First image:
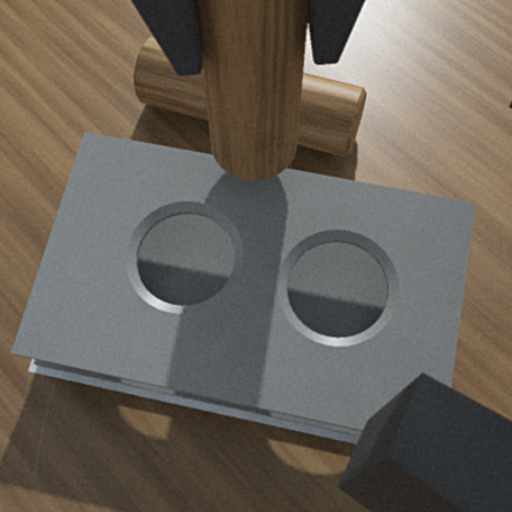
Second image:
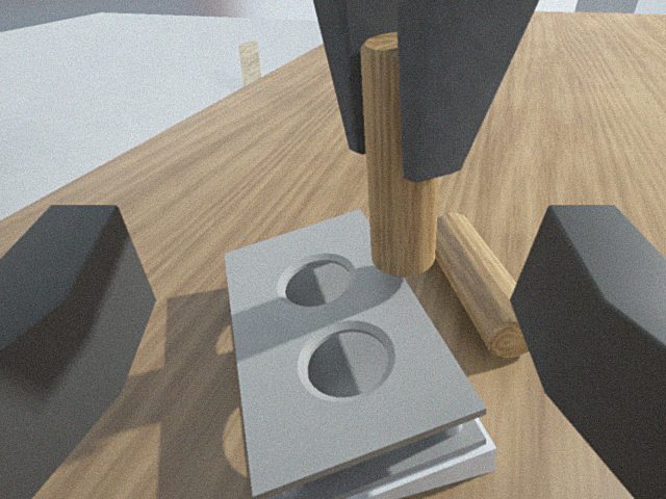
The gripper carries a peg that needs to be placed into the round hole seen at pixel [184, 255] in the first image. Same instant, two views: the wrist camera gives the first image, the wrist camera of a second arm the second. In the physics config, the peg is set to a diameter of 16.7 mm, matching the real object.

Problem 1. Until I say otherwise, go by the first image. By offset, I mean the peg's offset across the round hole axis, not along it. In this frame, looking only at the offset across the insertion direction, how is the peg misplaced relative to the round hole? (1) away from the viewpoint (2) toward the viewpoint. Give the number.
1

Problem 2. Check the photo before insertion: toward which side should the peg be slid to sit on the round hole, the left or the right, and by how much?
The left, 18 mm

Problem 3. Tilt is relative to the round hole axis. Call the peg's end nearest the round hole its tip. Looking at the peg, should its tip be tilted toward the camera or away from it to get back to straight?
away

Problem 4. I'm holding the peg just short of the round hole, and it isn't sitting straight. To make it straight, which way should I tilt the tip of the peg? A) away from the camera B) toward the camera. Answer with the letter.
A

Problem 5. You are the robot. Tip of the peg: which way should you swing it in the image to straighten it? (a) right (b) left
a

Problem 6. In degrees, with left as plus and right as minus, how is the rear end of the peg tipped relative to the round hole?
-4°
